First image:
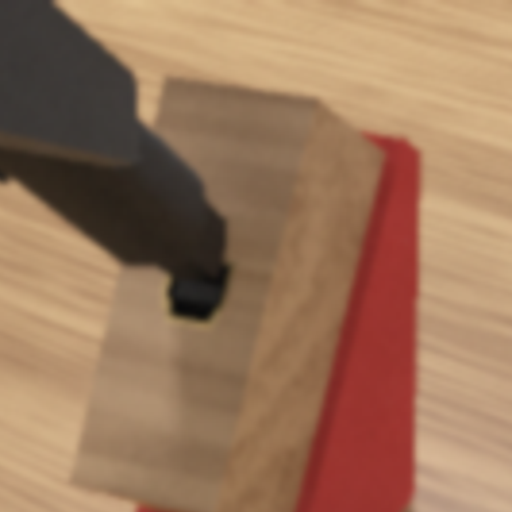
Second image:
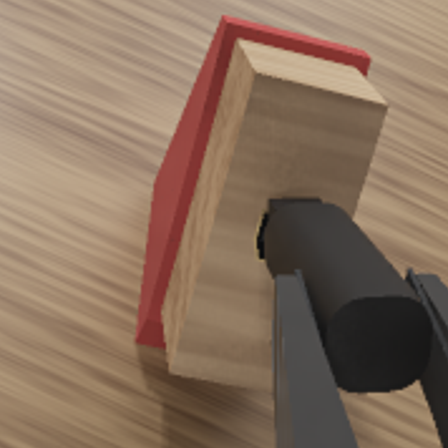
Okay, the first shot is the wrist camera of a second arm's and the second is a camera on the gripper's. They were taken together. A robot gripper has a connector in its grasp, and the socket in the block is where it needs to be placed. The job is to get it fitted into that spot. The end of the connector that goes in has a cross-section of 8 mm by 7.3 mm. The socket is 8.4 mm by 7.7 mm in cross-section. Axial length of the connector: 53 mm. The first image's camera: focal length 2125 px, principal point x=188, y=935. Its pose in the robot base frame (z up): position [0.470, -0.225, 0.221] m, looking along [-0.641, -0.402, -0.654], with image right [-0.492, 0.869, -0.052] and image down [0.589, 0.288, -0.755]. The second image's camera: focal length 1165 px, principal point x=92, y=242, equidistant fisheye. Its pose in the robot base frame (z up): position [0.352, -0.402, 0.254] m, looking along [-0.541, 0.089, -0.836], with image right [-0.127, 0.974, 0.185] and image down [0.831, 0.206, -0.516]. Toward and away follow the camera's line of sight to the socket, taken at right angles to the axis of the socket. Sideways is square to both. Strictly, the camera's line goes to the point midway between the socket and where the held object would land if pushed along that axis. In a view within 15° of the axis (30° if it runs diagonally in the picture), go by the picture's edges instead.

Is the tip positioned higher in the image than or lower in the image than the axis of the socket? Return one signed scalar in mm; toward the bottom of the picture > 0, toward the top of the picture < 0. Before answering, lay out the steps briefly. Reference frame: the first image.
Tip at x=197, y=252, socket at x=195, y=290
Gap along the axis ≈ 2.0 mm
Pushed straight in, it lands at x=204, y=256
Its miss has a component of 34.1 px toward the top of the picture
Scale that way ≈ 8.18 px/mm
Offset = 34.1 / 8.18 = 4.2 mm
=> -4.2
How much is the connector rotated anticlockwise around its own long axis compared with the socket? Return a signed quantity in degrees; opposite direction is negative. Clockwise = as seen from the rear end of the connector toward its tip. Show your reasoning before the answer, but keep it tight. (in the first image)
Across its tip, its midline runs from x=195, y=281 to x=199, y=223
Matched to the socket, that would run from x=189, y=280 to x=206, y=223
So it's rolled about 14° anticlockwise
=> 14
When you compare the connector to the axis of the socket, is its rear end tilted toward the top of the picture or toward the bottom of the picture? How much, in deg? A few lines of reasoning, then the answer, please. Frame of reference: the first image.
Tip at x=197, y=252
20 mm back along its center line: x=129, y=193
If it were straight, that would be at x=124, y=210
The difference has a component of 17.1 px toward the top of the picture
At about 8.88 px/mm, that's 17.1 / 8.88 = 1.9 mm
Its rear end leans asin(1.9 / 20) = 5° that way, so its tip points toward the bottom of the picture
=> 5° up
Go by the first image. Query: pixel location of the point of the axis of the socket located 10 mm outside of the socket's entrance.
x=161, y=271
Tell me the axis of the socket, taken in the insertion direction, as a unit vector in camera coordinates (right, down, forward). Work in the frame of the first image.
[0.43, -0.04, 0.90]
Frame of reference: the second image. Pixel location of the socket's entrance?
x=282, y=240
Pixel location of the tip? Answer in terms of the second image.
x=292, y=220
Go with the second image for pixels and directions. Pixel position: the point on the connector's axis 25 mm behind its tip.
x=327, y=270
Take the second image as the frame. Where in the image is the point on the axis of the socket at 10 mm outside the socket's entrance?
x=292, y=265
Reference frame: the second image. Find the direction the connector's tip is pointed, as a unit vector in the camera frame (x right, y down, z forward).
[-0.03, -0.29, 0.96]
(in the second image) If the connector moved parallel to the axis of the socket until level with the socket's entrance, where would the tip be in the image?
x=290, y=215
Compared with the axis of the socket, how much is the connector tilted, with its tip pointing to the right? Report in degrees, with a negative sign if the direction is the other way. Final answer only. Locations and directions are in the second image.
-4
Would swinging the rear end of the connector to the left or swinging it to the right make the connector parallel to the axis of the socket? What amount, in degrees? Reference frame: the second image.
4° left
